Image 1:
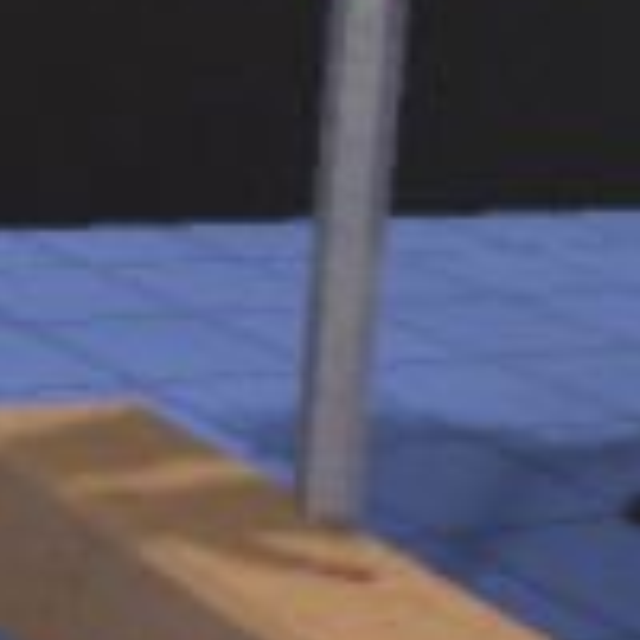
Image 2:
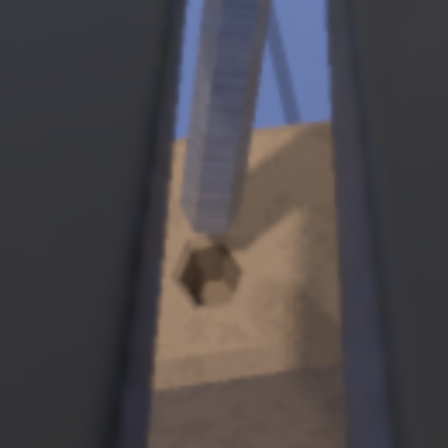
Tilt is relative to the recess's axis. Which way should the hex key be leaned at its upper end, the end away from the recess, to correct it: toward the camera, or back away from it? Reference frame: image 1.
Toward the camera
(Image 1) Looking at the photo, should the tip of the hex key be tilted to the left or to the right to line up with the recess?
To the left.
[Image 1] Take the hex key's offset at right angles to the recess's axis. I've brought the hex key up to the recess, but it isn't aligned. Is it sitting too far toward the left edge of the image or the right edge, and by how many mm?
The left edge, 2.4 mm
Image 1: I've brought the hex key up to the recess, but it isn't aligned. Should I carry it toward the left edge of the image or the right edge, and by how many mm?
The right edge, 2.4 mm
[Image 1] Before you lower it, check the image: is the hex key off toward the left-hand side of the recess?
Yes
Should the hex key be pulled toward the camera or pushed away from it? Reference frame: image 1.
pushed
